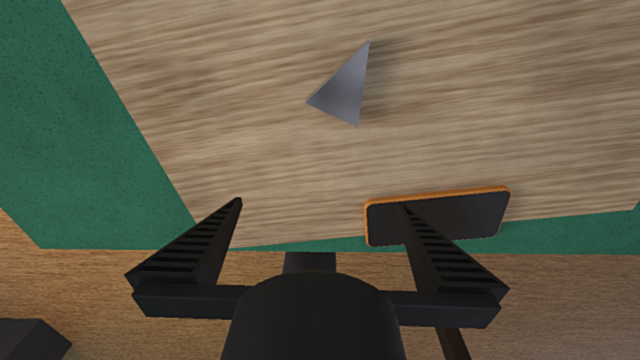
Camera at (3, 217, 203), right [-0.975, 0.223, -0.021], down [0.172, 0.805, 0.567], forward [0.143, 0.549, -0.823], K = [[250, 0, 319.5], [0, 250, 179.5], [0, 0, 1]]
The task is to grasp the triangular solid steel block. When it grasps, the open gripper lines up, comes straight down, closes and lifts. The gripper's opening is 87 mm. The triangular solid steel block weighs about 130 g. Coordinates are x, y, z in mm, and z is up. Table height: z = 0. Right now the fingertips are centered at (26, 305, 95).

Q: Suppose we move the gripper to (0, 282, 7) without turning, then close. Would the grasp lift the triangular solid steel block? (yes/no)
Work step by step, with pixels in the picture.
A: Open fingertips: (291, 102) and (402, 105)
Their height above the table: 7 mm
Way in: clear.
The fingers overlap it by 5 mm from their tips.
Width at the pads: 42 mm
Once gripped, the pads press on it head-on.
Weight: about 130 g
Center of mass: (342, 91), 13 mm horizontally from the middle of where it's gripped
The pads can hold that.
Answer: yes

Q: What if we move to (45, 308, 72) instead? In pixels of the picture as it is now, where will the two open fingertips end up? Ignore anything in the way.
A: (226, 187) and (359, 191)
